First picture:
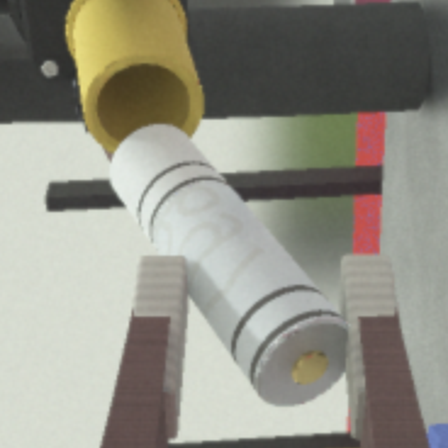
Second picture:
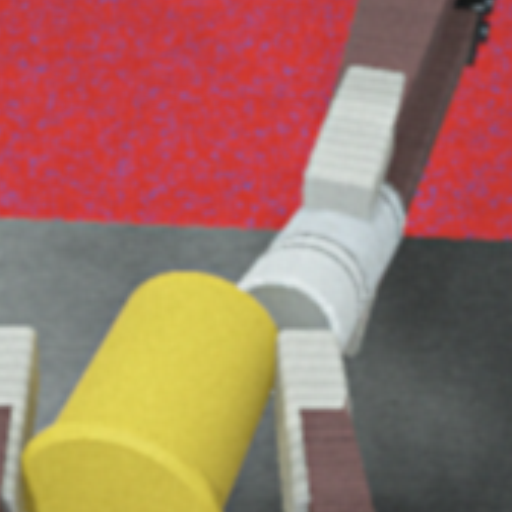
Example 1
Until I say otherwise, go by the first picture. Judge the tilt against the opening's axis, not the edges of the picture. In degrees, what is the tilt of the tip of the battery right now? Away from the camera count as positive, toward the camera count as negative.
-2.1°

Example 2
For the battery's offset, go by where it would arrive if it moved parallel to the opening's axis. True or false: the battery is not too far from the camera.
False

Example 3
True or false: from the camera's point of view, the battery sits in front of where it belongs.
False

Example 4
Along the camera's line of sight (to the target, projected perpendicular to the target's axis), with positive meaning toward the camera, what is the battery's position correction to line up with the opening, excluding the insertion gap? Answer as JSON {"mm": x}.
{"mm": 9.9}

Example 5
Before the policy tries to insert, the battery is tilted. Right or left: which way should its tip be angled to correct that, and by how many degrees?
Right, 15.6 degrees

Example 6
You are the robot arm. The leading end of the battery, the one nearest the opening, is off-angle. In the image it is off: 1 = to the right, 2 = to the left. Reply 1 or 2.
2

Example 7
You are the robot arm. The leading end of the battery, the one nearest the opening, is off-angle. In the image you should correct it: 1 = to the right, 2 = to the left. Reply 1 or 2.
1
